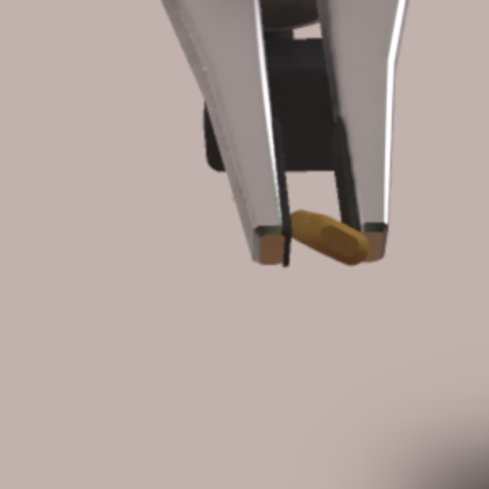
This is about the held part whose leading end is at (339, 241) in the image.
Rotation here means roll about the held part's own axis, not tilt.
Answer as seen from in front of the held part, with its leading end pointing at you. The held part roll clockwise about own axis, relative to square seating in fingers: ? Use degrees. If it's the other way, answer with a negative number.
+30
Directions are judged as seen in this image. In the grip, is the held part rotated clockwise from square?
Yes
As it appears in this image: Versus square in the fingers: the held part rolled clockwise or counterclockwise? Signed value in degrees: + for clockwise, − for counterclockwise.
+30
